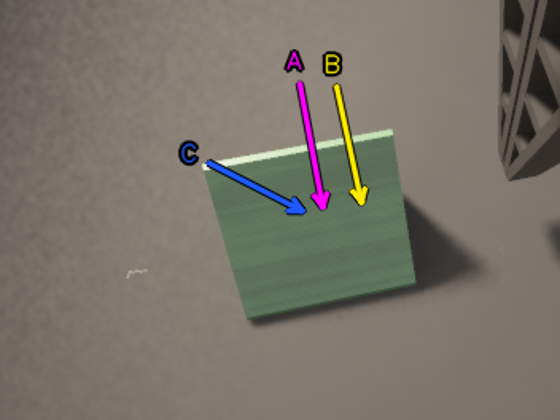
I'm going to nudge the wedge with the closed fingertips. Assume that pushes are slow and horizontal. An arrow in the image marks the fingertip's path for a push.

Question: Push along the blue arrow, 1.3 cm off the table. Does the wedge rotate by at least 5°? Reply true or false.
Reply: true
